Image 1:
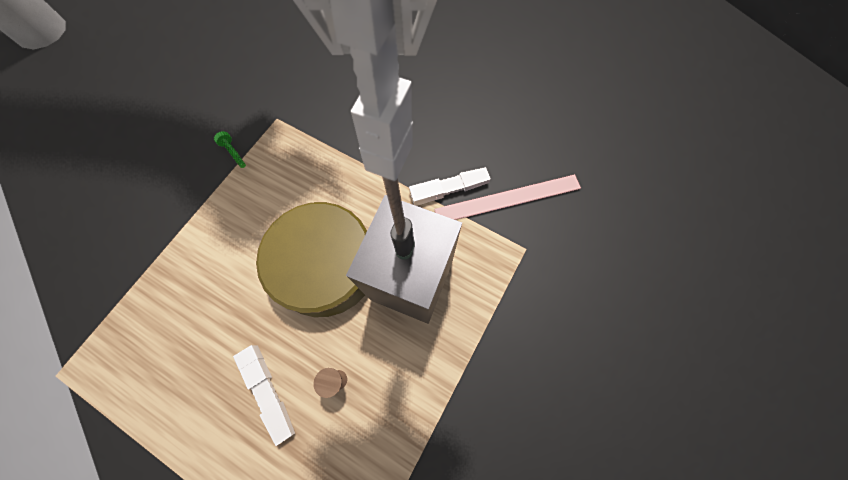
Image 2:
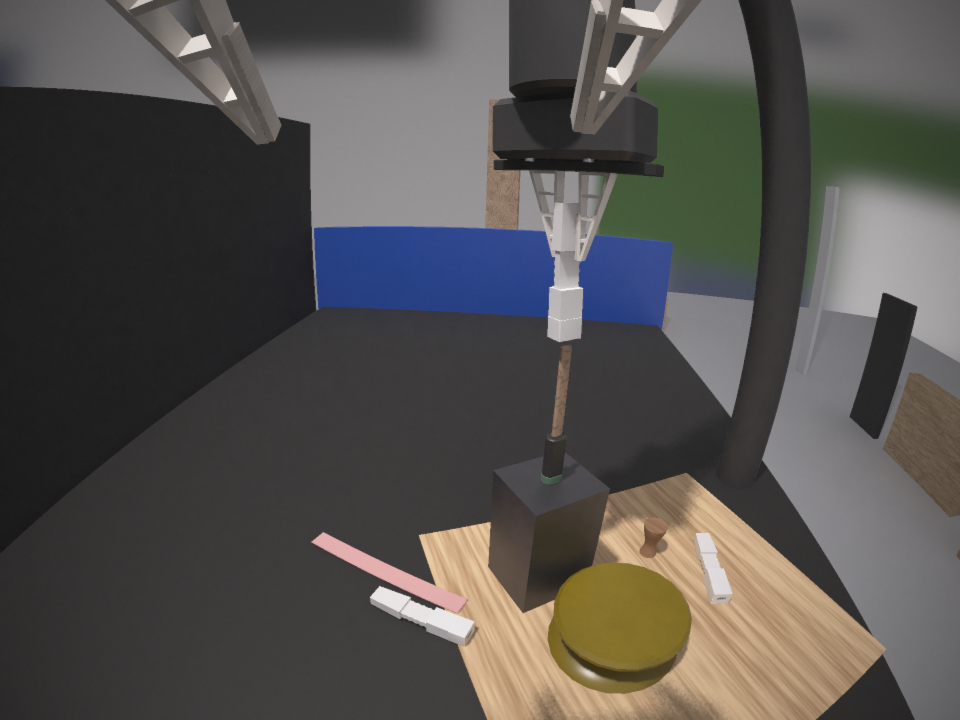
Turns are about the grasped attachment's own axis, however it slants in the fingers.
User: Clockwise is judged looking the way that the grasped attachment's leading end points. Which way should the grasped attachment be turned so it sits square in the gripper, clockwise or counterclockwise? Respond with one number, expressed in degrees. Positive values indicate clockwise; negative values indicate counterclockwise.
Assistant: -20.2
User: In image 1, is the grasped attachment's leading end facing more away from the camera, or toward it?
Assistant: away
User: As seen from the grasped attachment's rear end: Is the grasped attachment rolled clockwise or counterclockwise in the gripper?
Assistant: clockwise
